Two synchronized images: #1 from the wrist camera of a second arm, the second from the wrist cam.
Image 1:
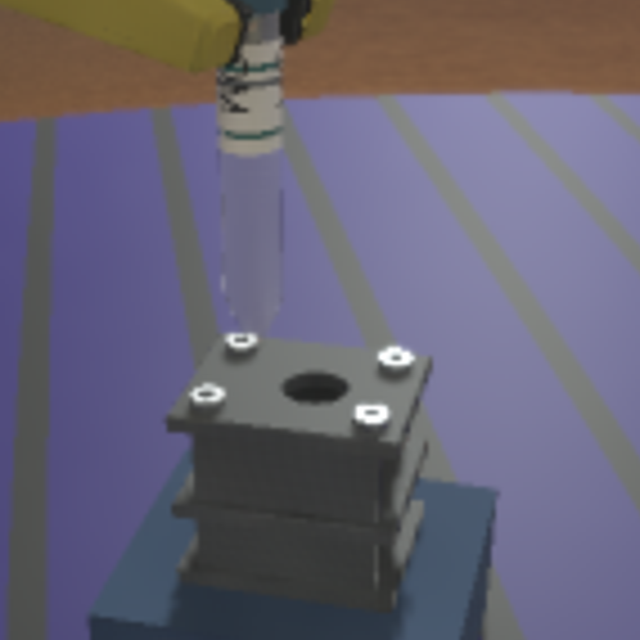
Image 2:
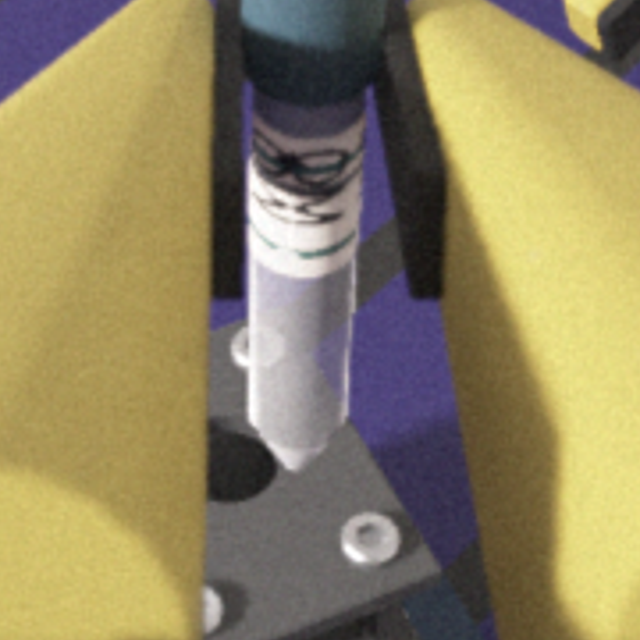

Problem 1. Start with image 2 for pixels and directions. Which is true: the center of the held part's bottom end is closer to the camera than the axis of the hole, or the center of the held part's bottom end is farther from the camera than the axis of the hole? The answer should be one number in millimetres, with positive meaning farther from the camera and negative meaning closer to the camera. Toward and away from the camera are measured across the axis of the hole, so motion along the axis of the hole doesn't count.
-6.6
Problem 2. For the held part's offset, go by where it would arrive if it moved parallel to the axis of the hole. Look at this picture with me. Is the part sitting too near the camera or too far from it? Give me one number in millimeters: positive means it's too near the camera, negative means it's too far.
+6.6 mm
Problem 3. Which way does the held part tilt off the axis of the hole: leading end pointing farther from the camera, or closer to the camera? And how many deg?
0°
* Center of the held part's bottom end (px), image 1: (255, 343)
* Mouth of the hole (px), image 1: (315, 387)
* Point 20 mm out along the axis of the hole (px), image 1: (315, 279)
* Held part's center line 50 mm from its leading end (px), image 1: (247, 45)
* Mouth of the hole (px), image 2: (227, 458)
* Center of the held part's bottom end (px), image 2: (296, 460)
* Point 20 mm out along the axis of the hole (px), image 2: (226, 341)
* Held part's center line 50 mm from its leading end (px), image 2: (309, 110)
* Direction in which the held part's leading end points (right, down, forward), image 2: [0.00, 0.73, 0.69]
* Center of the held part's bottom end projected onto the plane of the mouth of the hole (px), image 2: (294, 512)
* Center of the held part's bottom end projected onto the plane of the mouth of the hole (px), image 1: (257, 392)
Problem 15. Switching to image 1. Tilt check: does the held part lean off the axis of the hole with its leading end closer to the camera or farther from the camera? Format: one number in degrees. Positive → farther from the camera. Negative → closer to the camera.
0
